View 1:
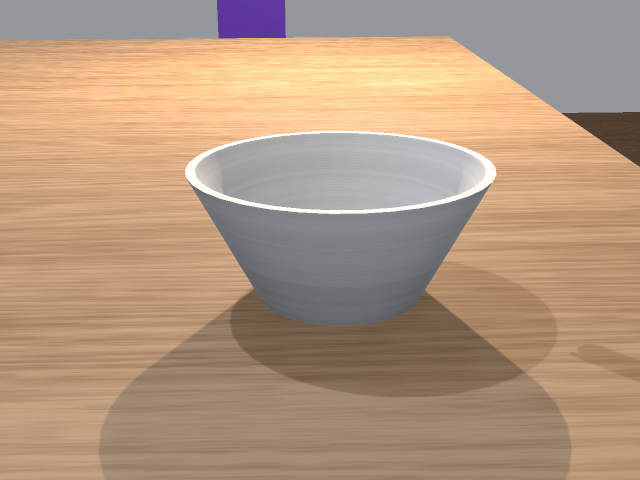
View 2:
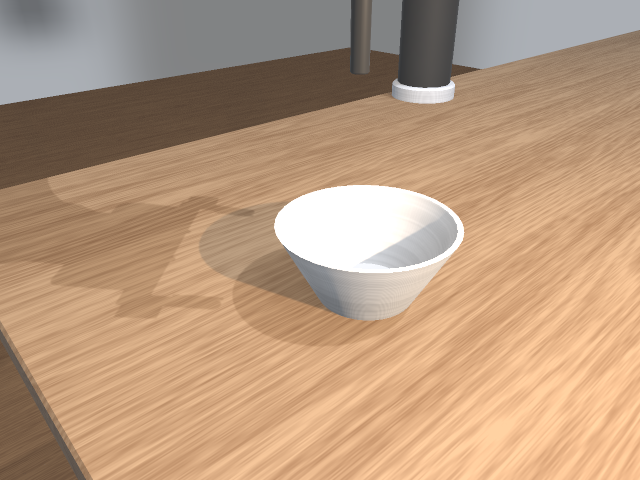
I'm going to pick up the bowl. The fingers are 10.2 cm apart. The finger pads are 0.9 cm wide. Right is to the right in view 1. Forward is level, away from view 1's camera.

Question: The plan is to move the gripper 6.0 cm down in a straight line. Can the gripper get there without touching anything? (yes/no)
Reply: yes
